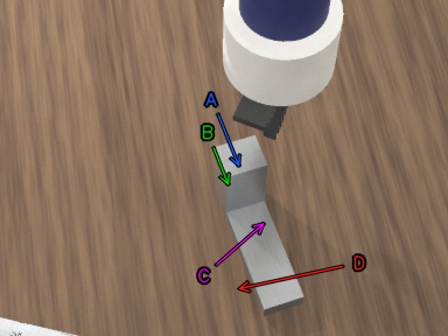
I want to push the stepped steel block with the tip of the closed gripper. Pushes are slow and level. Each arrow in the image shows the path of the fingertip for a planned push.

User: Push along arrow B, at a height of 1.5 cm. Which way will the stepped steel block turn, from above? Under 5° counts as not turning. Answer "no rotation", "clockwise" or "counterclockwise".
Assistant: no rotation
